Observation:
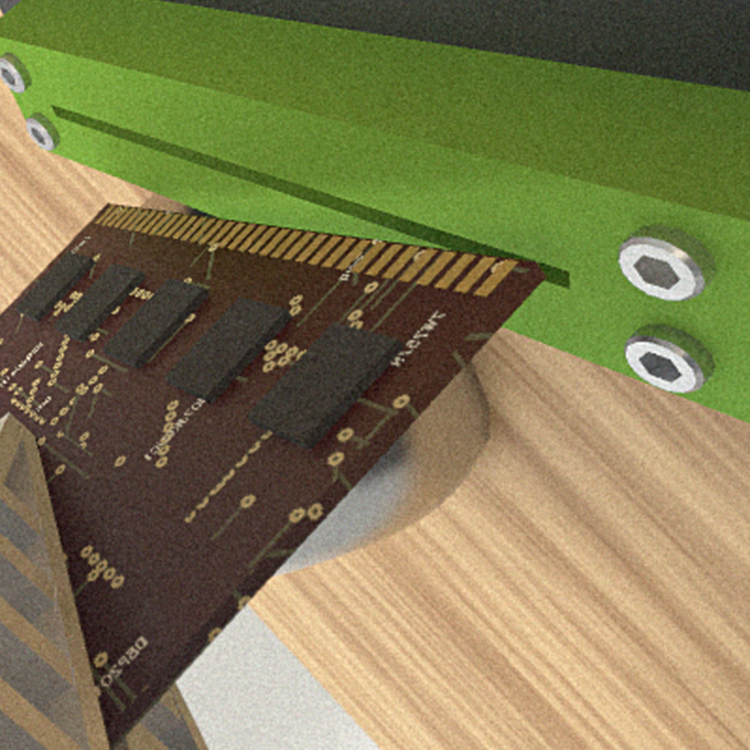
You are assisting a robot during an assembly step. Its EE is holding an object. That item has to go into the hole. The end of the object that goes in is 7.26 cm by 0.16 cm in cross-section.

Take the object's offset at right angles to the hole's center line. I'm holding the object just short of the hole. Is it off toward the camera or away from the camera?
It's off toward the camera.

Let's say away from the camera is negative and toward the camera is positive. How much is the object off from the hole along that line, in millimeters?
+2.4 mm

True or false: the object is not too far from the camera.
True

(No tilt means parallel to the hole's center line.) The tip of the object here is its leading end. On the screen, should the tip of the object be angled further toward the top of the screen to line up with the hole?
No

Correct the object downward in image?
No

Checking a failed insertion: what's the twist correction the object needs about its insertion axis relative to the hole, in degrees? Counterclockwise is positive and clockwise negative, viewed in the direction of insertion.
-18°

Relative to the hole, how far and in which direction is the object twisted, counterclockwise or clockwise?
It's twisted 18° counterclockwise.

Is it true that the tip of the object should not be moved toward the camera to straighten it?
Yes
